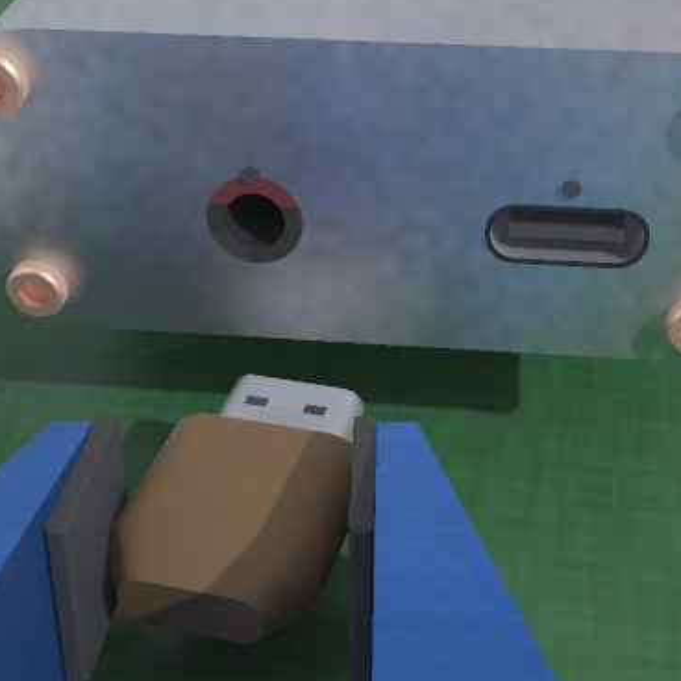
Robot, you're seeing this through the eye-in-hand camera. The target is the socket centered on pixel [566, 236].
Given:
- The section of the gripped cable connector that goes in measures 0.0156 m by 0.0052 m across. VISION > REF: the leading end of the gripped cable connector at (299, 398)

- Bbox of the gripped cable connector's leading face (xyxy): [236, 373, 363, 423]
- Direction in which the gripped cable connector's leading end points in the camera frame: [0.25, -0.60, 0.76]
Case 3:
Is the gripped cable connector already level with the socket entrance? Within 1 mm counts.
No
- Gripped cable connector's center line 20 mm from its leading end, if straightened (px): (269, 513)
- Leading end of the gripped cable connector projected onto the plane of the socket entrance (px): (306, 371)
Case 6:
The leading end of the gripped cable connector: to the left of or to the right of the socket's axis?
Left
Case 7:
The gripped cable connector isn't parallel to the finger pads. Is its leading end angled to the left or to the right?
Right
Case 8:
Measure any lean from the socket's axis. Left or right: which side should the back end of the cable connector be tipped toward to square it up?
Right
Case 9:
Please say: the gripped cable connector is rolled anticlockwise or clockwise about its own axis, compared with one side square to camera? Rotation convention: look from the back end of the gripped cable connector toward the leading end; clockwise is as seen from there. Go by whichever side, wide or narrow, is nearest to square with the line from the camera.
Anticlockwise
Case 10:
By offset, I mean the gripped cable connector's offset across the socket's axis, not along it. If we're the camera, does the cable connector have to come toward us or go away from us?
toward us
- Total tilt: 8.3°
